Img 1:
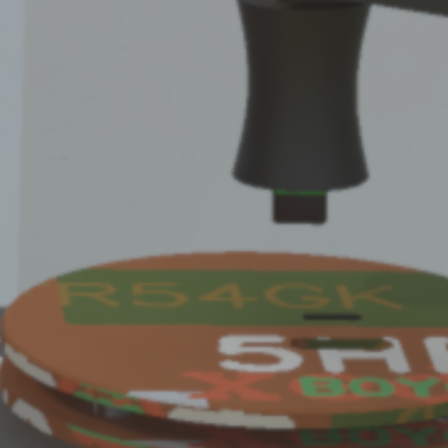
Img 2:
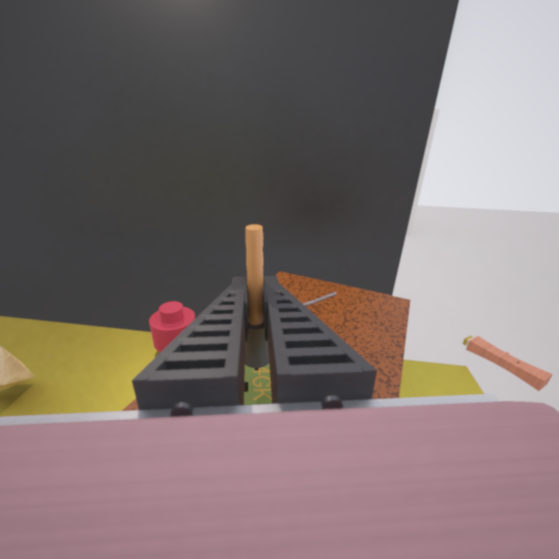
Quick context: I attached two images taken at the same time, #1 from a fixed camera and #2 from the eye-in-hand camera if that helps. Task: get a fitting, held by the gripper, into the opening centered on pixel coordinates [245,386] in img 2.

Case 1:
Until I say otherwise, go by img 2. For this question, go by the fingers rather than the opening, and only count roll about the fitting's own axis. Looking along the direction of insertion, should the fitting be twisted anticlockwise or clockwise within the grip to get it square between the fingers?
anticlockwise
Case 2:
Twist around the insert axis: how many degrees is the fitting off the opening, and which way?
7°, clockwise
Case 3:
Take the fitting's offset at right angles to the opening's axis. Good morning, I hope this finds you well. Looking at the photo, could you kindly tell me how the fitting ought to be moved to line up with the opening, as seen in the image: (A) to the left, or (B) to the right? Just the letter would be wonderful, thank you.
A
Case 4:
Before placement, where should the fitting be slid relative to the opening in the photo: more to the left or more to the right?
It should be slid more to the left.
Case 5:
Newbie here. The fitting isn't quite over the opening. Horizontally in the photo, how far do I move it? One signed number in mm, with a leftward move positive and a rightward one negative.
+6 mm
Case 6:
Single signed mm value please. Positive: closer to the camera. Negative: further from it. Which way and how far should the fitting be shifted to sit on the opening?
4
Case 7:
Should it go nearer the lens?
Yes
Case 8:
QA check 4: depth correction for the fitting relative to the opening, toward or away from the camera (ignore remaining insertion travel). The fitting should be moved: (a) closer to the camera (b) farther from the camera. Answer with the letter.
a
